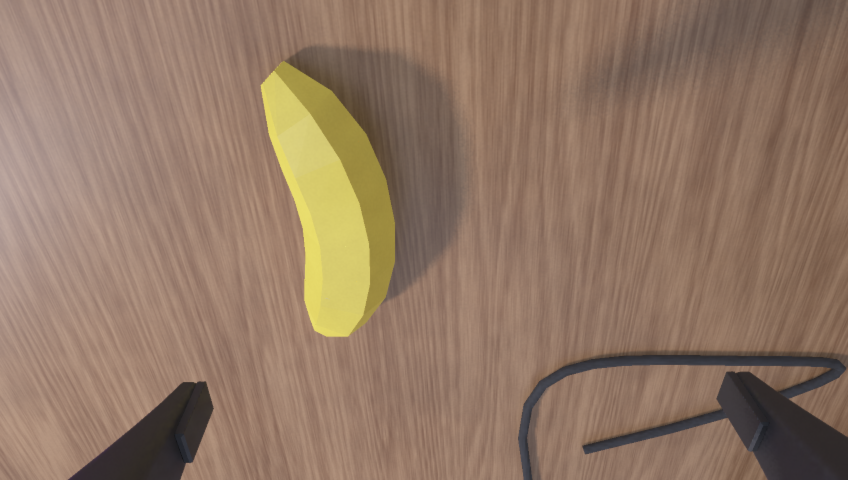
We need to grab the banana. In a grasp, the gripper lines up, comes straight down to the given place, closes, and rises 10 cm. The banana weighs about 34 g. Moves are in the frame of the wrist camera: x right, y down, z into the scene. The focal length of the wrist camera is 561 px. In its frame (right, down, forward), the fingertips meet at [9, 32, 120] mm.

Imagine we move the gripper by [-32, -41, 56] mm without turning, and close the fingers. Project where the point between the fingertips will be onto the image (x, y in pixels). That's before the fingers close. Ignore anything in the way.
[351, 212]

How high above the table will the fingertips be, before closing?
5 mm

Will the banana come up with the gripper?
Yes

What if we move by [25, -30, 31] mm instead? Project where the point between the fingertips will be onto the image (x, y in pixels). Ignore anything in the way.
[549, 246]

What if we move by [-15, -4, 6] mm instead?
[400, 362]
